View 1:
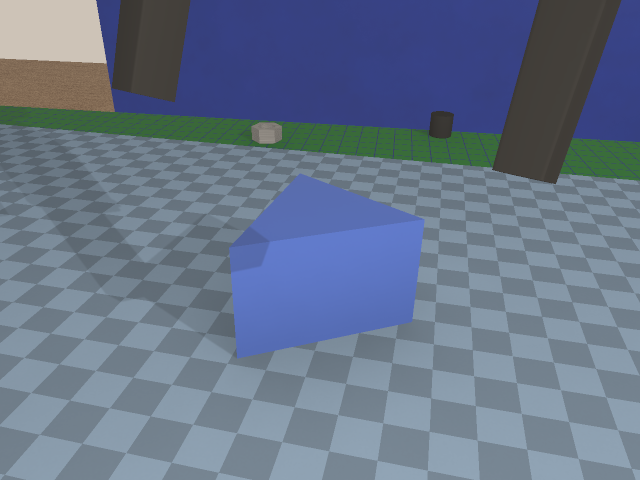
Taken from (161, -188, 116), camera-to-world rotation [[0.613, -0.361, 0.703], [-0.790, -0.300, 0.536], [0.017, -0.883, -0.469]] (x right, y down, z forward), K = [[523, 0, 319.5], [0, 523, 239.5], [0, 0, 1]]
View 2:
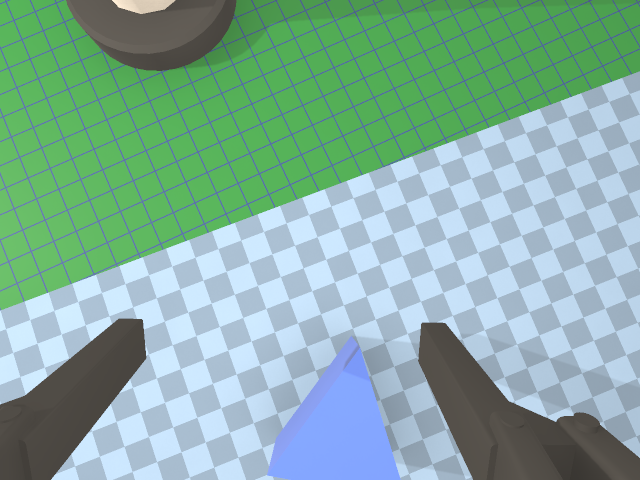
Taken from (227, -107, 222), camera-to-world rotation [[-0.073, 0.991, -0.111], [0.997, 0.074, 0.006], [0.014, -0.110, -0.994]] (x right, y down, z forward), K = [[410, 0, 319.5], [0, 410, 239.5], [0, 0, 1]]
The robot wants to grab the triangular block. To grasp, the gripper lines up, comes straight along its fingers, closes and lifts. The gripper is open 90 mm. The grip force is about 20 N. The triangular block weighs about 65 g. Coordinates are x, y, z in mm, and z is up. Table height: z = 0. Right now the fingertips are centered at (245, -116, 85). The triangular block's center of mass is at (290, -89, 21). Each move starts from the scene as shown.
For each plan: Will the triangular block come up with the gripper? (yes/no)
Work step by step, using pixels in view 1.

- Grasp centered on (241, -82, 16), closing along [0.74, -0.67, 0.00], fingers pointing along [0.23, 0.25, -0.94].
Open fingertips: (43, 345) and (344, 317)
Their height above the table: 16 mm
Way in: clear.
The fingers overlap it by 5 mm from their tips.
They only catch its edge, so the first finger pushes it aside.
Answer: no

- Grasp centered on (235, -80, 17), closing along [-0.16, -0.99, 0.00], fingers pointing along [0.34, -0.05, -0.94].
Open fingertips: (115, 275) and (274, 420)
Their height above the table: 17 mm
Way in: clear.
Between the pads: nothing. They close 12 mm to the side of it.
Answer: no
